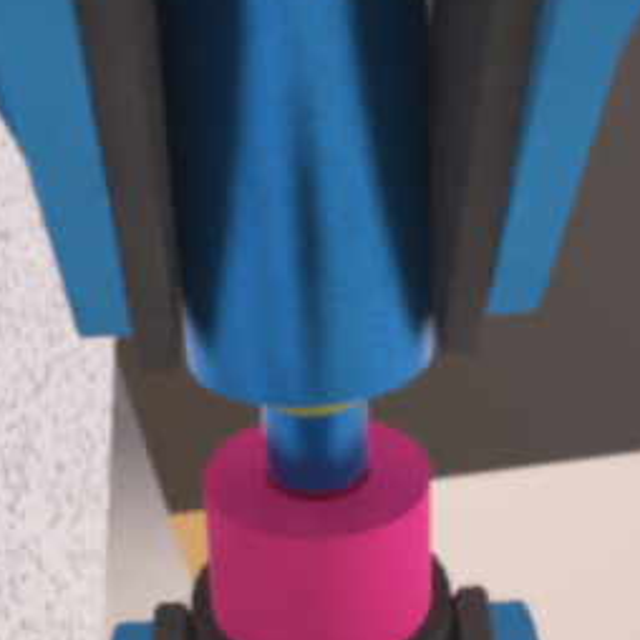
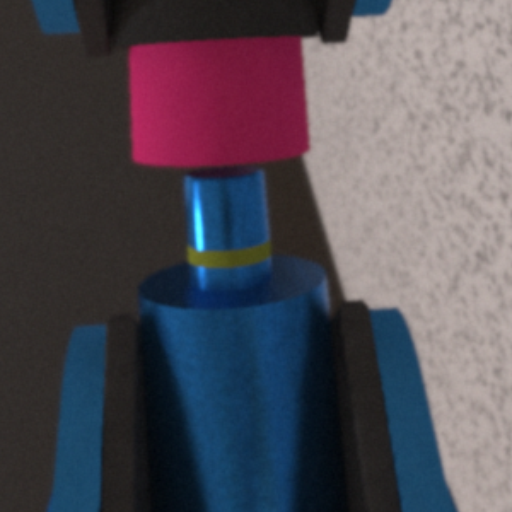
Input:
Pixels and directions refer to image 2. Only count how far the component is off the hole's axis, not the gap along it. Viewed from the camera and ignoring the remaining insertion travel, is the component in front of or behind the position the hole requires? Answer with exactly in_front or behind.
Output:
in_front
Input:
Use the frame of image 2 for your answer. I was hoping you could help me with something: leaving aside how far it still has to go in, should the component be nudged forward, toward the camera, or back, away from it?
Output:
back
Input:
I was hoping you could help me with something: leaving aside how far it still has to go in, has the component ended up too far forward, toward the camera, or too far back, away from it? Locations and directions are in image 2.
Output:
forward
